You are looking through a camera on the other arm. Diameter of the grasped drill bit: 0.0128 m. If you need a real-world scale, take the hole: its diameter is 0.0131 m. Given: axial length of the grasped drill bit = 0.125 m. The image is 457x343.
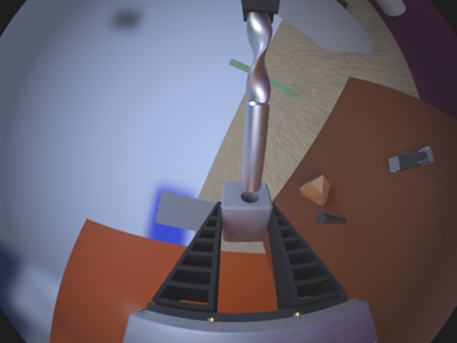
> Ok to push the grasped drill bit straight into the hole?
Yes. It's lined up and straight, so guide it straight in.
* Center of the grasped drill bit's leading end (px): (250, 187)
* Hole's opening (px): (250, 196)
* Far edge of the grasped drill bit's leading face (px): (251, 183)
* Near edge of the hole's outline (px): (249, 203)
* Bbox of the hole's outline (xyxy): [240, 190, 259, 203]
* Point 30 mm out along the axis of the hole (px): (253, 158)
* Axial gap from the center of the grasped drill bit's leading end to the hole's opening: 8.0 mm
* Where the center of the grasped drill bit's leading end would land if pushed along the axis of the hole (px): (250, 196)
